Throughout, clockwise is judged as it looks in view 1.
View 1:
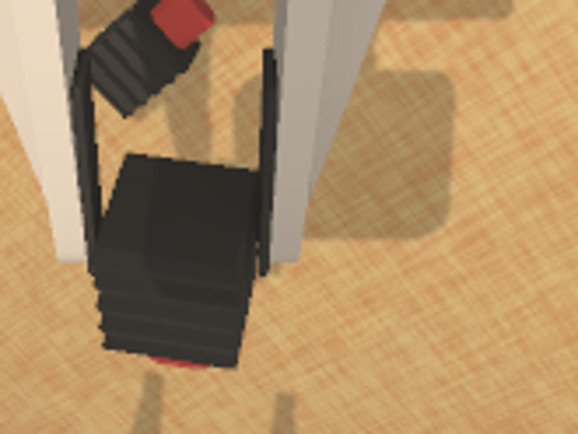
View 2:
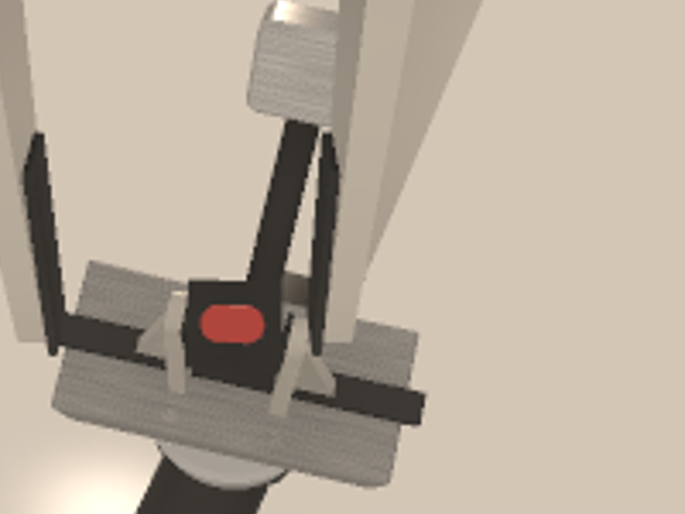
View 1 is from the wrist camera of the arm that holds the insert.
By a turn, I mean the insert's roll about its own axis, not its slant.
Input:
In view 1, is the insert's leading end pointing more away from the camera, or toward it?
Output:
away
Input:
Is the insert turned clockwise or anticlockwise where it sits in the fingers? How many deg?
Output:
11° clockwise
